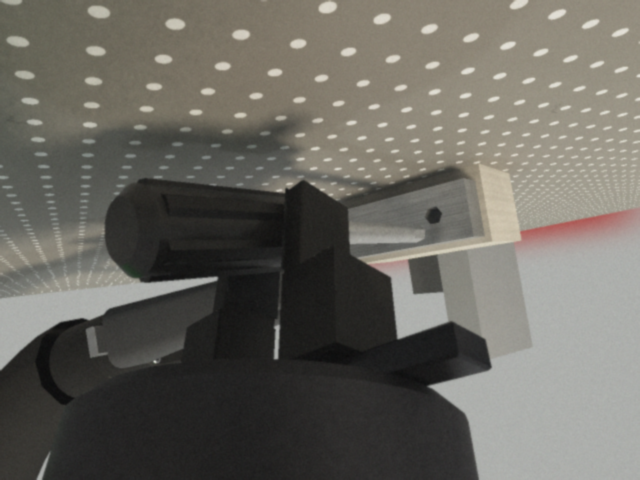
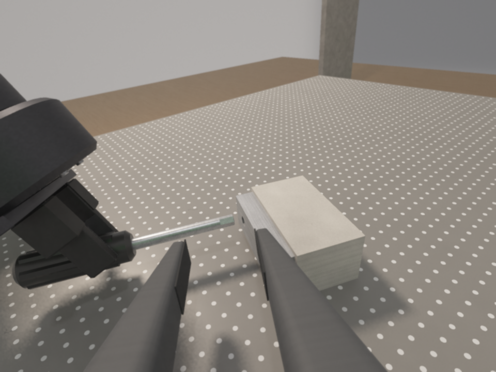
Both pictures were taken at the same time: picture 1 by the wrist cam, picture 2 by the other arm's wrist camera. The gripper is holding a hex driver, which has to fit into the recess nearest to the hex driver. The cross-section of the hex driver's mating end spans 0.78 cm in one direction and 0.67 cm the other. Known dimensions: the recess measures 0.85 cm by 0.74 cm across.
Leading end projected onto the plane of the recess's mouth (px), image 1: (426, 233)
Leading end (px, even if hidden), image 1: (418, 233)
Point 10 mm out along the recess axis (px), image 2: (230, 224)
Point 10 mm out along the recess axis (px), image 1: (423, 214)
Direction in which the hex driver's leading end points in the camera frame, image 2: [0.95, -0.21, 0.22]
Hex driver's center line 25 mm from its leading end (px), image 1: (388, 233)
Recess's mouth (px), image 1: (433, 215)

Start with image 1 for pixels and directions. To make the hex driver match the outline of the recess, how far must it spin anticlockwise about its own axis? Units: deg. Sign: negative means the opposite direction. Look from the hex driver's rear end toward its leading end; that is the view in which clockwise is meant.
-14

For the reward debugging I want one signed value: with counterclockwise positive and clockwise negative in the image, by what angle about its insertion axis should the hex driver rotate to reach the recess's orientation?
-14°

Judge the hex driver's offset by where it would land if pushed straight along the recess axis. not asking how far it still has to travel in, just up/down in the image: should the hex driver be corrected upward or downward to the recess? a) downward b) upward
b

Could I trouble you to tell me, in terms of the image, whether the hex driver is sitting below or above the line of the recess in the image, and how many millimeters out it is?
Below, 8.2 mm
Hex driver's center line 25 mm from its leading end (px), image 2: (198, 228)

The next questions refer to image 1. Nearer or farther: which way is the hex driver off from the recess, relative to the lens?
Farther

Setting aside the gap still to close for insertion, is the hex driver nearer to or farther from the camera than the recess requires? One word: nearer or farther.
farther
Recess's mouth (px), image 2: (243, 221)
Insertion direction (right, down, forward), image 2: [0.95, -0.21, 0.23]
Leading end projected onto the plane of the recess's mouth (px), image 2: (244, 216)
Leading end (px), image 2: (233, 219)
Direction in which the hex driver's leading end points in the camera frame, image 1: [0.64, -0.01, 0.77]

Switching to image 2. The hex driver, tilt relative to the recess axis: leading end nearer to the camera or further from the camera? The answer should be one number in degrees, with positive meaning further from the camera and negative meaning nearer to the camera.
0

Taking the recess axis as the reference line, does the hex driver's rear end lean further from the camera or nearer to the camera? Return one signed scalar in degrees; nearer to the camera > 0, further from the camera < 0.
0
